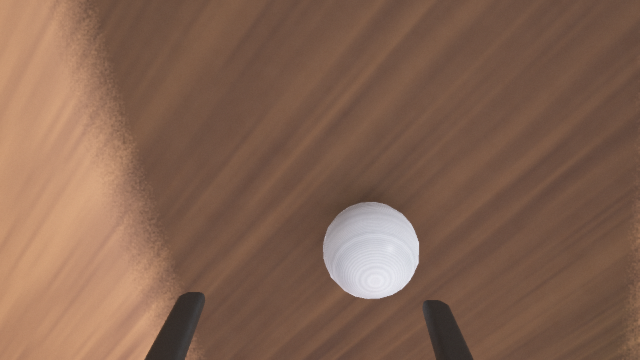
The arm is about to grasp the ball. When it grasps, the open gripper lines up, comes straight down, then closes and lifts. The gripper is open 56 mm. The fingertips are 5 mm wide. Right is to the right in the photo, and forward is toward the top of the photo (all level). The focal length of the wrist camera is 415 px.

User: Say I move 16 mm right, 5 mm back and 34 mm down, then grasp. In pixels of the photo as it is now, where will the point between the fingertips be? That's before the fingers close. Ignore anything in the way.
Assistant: (364, 240)

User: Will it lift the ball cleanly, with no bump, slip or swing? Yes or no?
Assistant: Yes
